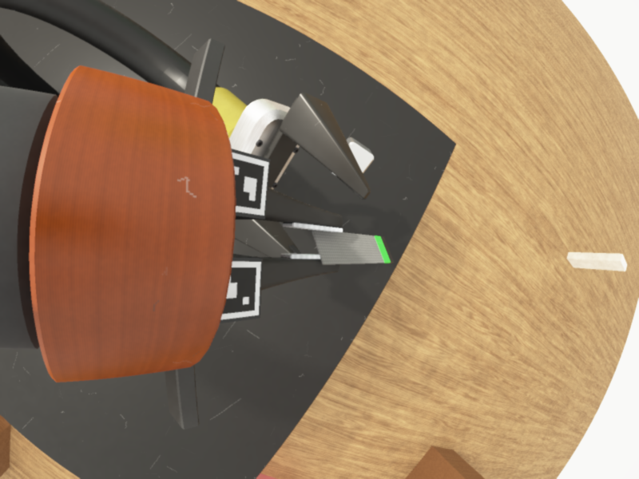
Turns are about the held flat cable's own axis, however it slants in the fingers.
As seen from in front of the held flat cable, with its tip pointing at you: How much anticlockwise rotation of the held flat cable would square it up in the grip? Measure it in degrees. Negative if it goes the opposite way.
29
